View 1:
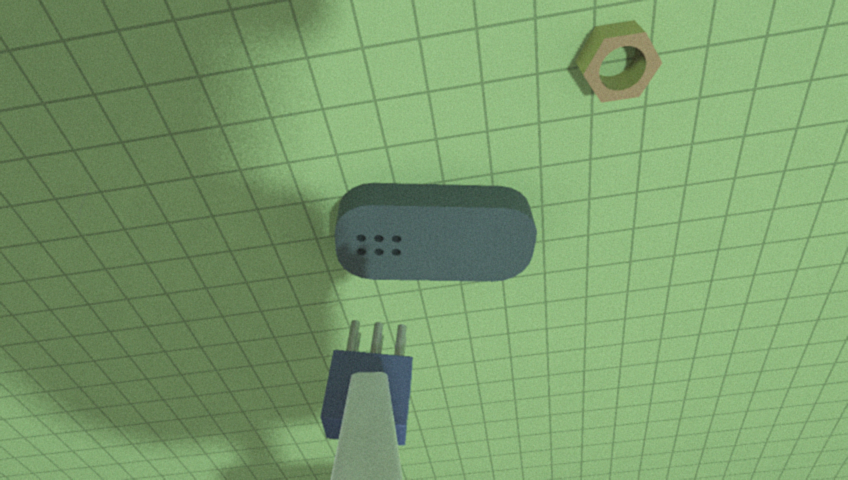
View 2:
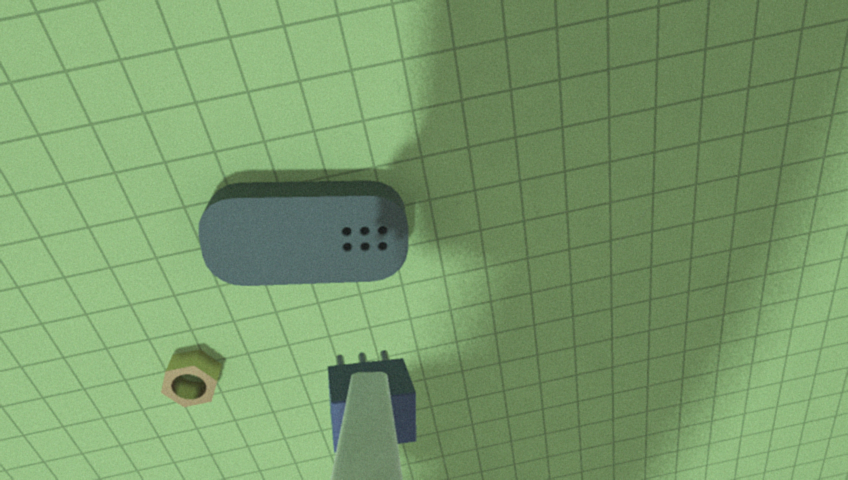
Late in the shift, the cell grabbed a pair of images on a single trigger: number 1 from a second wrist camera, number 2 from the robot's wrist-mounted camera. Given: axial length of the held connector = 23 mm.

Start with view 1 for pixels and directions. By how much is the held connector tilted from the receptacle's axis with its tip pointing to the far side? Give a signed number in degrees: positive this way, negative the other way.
-13
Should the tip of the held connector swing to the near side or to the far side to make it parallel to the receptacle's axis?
Far side
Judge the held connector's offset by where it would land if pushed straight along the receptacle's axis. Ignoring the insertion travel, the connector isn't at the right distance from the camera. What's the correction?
Move it farther from the camera.
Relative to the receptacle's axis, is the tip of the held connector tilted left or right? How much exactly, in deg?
5 degrees right
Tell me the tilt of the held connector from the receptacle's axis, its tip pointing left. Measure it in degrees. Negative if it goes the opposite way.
-5
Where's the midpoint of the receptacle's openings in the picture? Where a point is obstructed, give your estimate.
(378, 246)
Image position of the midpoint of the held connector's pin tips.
(379, 330)
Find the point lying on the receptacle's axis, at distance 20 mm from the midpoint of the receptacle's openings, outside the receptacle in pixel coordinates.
(375, 295)
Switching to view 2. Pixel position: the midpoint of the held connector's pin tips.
(362, 366)
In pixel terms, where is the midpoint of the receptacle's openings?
(365, 239)
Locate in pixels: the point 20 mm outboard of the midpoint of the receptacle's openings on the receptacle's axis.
(366, 276)
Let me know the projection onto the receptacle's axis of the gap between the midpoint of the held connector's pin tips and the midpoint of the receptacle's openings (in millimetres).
41.6
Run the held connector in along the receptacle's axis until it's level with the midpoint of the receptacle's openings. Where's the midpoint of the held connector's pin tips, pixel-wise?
(359, 271)
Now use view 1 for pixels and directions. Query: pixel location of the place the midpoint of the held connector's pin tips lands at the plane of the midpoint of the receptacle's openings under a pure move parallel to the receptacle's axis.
(384, 216)
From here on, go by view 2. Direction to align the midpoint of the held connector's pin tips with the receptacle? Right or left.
Right
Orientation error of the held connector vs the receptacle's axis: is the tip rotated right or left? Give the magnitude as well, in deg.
5 degrees left
